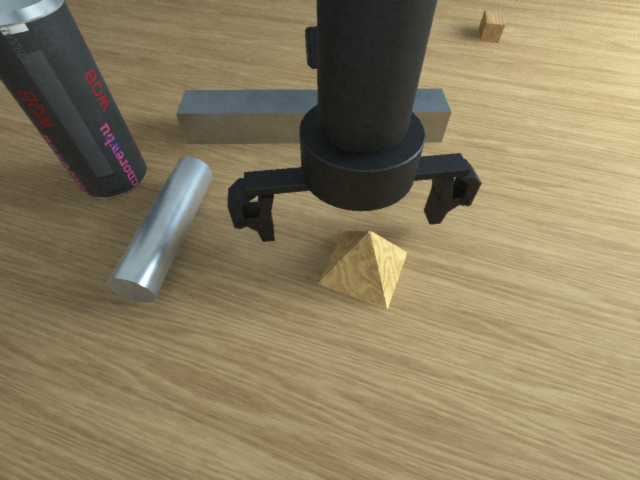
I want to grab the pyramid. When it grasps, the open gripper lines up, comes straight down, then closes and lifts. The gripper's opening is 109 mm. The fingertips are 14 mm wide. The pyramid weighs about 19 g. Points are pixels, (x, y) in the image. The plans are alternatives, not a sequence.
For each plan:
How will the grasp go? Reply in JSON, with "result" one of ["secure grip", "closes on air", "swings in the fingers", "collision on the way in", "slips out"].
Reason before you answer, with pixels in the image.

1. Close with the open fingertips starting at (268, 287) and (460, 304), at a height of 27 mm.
Way in: clear.
Between the pads: nothing. They close 21 mm to the side of it.
Answer: {"result": "closes on air"}

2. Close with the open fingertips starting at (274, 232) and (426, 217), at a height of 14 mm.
Way in: clear.
The fingers overlap it by 1 mm from their tips.
They meet a corner or a slope.
That's too steep for friction to hold.
Answer: {"result": "slips out"}
